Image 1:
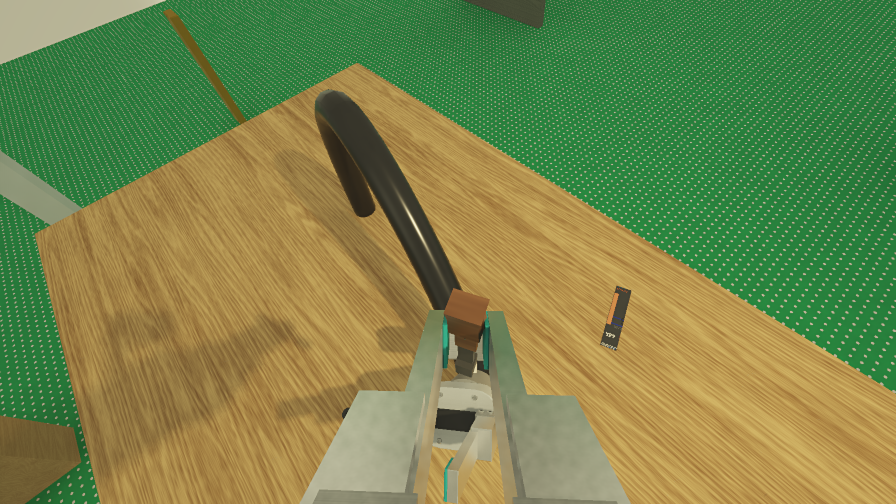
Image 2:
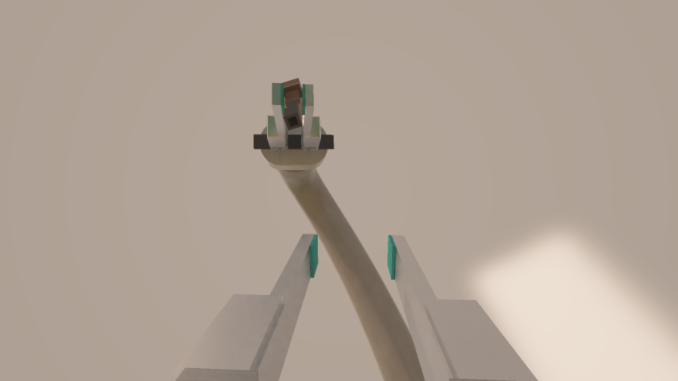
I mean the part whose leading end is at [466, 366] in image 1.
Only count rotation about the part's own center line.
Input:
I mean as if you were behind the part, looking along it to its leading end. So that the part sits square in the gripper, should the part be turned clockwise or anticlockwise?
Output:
Anticlockwise
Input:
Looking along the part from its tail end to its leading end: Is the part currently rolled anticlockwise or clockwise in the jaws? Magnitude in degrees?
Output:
18 deg clockwise
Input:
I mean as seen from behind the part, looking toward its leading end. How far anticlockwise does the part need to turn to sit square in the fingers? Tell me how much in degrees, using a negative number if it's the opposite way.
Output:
18
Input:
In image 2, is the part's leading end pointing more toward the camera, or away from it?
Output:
Toward
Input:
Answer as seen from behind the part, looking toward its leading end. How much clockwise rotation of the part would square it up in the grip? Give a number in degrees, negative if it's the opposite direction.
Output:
-18
